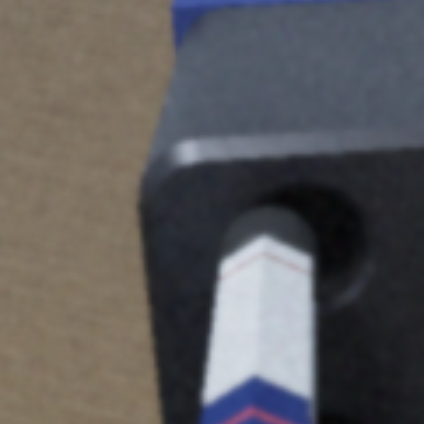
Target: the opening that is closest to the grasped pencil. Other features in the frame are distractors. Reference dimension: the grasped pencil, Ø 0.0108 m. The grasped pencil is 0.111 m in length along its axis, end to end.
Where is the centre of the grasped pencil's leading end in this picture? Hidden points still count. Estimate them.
(269, 249)
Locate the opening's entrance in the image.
(305, 249)
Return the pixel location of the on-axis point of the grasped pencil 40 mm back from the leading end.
(261, 392)
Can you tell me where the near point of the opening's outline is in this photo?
(308, 190)
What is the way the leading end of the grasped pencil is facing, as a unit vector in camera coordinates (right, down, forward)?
[-0.06, -0.37, 0.93]
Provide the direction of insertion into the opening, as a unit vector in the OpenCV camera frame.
[-0.06, -0.37, 0.93]
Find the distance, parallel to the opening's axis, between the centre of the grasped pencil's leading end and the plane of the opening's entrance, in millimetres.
4.1 mm
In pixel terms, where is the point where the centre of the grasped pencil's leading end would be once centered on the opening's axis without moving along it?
(305, 261)
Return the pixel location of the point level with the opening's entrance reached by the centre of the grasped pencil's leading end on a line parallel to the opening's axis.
(270, 237)
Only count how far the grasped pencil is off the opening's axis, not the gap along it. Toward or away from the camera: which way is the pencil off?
Toward the camera
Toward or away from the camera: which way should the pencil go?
Away from the camera
